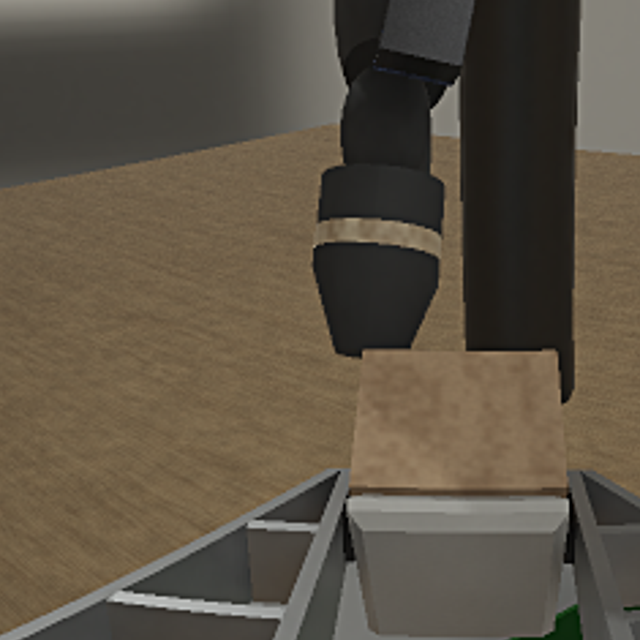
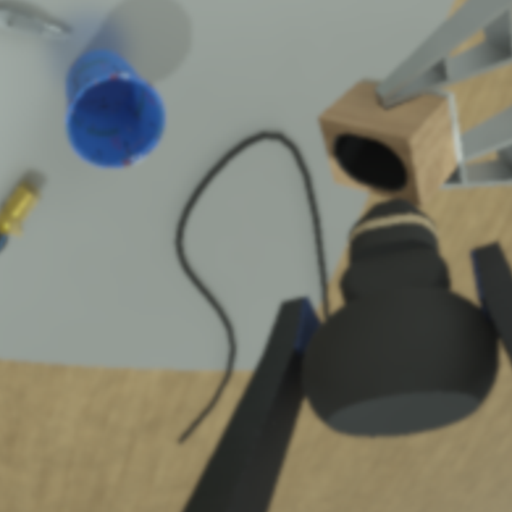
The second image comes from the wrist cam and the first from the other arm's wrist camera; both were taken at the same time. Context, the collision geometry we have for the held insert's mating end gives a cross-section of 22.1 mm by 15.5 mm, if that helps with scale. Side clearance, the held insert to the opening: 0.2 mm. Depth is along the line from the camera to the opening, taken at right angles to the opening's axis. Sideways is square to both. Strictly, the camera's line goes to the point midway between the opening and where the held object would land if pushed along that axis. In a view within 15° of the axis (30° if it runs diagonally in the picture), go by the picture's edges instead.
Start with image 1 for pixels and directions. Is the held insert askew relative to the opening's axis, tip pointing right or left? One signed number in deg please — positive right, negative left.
-1

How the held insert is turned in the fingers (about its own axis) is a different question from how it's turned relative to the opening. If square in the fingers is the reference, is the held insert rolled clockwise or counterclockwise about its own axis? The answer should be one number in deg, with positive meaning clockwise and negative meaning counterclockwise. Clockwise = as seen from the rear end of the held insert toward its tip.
8

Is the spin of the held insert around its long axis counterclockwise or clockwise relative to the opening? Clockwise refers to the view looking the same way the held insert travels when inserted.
counterclockwise

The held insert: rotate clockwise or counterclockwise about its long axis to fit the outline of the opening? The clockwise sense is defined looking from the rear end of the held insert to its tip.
clockwise

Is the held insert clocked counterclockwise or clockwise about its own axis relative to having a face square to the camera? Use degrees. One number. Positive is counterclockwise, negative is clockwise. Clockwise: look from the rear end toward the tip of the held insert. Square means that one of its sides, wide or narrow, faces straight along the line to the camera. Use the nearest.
-4

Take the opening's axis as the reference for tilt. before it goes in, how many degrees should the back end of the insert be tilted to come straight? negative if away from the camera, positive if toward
-35°

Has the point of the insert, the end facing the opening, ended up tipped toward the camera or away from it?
Away from it

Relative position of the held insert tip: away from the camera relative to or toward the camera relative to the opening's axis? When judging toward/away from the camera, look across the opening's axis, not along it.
toward

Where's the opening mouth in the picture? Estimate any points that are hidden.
x=461, y=422

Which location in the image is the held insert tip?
x=370, y=355

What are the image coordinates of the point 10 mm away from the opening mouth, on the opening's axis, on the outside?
x=461, y=363

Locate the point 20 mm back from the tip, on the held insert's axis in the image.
x=383, y=200

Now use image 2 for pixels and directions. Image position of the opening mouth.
x=368, y=163

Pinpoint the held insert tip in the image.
x=391, y=213

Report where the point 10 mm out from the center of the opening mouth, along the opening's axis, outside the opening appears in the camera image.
x=346, y=185

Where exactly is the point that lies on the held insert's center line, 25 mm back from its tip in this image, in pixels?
x=394, y=277

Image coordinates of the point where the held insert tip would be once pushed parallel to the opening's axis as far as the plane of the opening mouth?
x=400, y=202

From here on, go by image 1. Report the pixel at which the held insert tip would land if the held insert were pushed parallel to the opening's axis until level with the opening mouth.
x=367, y=383

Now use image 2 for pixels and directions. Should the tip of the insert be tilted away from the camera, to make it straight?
No

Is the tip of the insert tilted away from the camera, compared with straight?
Yes
